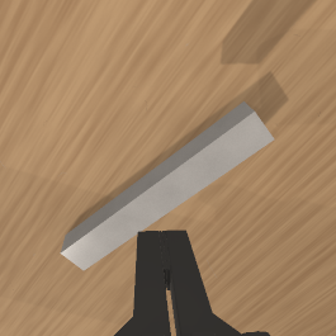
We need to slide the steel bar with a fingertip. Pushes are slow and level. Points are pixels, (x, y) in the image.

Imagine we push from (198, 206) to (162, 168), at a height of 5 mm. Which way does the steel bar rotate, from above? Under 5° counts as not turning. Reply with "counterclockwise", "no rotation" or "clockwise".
counterclockwise
